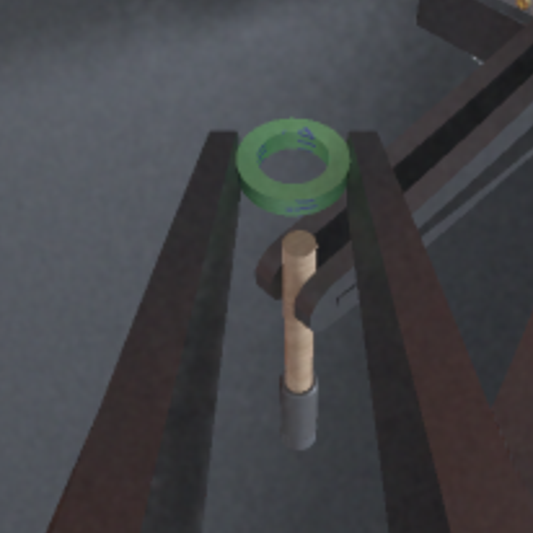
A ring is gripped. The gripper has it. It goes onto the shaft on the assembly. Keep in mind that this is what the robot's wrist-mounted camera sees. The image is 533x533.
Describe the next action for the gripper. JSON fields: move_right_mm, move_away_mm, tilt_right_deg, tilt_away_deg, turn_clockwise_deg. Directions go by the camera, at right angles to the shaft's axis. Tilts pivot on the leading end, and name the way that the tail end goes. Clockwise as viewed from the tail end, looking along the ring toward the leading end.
{"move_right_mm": 1.2, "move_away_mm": -2.1, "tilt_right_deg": 0, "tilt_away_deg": 0, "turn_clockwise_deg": 0}
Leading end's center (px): [293, 173]
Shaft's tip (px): [299, 243]
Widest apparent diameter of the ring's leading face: 111 px
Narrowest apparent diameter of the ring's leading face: 81 px
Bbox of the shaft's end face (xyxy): [282, 230, 316, 257]
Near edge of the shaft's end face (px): [299, 257]
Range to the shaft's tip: 15.0 cm
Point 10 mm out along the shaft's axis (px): [299, 212]
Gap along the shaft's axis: 19 mm
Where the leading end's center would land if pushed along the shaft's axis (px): [293, 235]
